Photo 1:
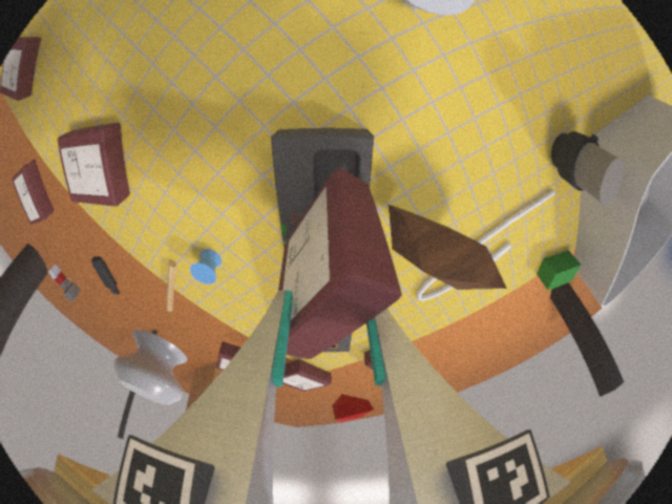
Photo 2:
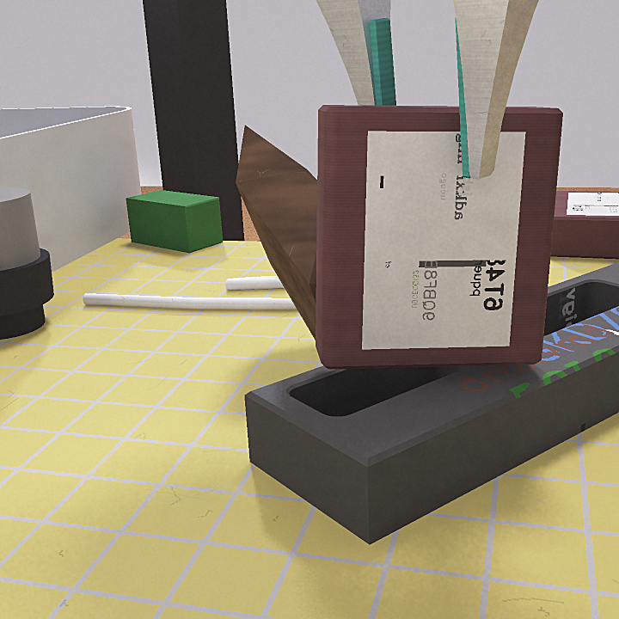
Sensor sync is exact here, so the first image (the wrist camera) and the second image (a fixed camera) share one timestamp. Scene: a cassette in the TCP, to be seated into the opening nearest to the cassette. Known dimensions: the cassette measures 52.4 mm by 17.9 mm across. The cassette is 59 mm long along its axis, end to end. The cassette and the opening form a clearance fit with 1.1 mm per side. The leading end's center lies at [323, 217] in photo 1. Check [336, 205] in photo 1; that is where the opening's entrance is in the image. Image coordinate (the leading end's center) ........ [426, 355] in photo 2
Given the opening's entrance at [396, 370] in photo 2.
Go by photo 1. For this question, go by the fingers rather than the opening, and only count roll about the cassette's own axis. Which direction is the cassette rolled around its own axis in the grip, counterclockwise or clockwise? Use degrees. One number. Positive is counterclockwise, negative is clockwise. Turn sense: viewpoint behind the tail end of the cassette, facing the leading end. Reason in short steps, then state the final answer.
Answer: Across its leading end, its midline runs from [308, 210] to [337, 224]
Square in the fingers, that would run from [306, 217] to [339, 217]
So it's rolled about 32° clockwise
Answer: -32
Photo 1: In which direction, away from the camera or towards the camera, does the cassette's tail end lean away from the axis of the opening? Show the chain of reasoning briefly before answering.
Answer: Leading end at [323, 217]
50 mm back along its center line: [324, 308]
If it were straight, that would be at [321, 301]
The difference has a component of 8.3 px away from the camera
At about 1.9 px/mm, that's 8.3 / 1.9 = 4.4 mm
Its tail end leans asin(4.4 / 50) = 5° that way, so its leading end points towards the camera
Answer: away
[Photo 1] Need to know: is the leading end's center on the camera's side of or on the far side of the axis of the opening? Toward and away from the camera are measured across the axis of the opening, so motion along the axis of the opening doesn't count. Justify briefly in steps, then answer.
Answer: Photo 1: leading end at [323, 217], opening at [336, 205]
Photo 2: leading end at [426, 355], opening at [396, 370]
Let g be the gap along the axis, d the offset away from photo 1's camera, and s the offset to the right in photo 1
s ≈ -6.3 mm
In photo 1 it looks 5.2 mm out along the axis: 0.47 g + 0.88 d + 0.05 s = 5.2
In photo 2 it looks 3.4 mm out along the axis: 0.92 g + 0.28 d + 0.29 s = 3.4
Solving: g = 4.5 mm, d = 3.9 mm
Answer: far side
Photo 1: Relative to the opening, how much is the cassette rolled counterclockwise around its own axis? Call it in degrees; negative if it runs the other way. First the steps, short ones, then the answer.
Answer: Across its leading end, its midline runs from [308, 210] to [337, 224]
Matched to the opening, that would run from [306, 217] to [339, 217]
So it's rolled about 32° clockwise
Answer: -32
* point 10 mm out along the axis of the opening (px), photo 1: [336, 216]
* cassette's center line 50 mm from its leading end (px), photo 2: [436, 145]
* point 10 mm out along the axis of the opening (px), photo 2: [395, 332]
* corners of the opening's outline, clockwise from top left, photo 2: [282, 389], [444, 331], [501, 352], [335, 418]
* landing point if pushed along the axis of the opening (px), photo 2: [426, 373]
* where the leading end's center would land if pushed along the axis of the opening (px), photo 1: [323, 212]
